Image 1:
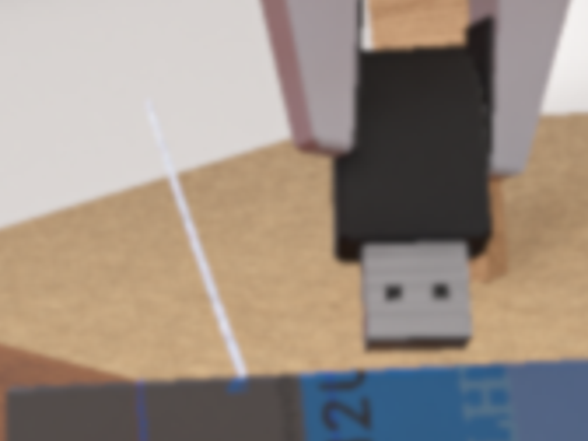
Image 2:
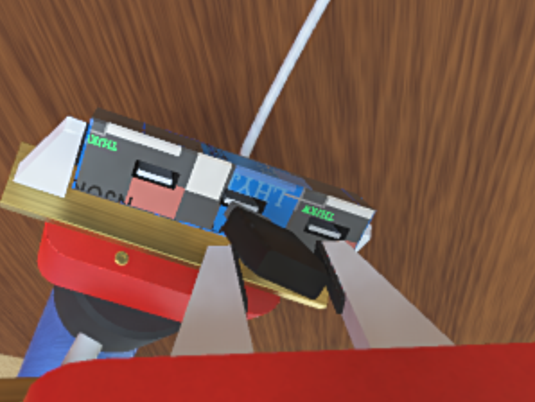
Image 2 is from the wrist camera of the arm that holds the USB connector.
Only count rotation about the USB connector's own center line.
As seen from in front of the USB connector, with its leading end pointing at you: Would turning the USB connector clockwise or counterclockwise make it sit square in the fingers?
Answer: Clockwise

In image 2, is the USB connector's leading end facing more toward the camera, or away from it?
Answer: Away

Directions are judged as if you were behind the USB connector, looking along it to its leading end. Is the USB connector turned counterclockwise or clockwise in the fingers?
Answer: Clockwise
